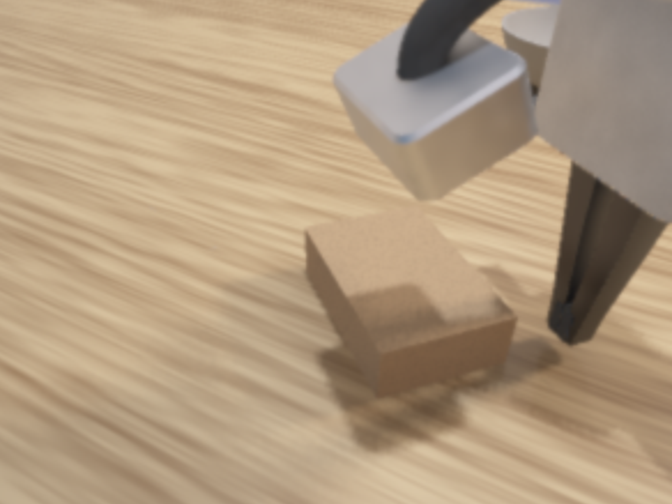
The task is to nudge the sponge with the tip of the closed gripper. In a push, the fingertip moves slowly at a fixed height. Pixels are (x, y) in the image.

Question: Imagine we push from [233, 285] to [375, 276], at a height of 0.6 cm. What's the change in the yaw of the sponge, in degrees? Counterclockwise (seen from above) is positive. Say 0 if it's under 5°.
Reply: -24
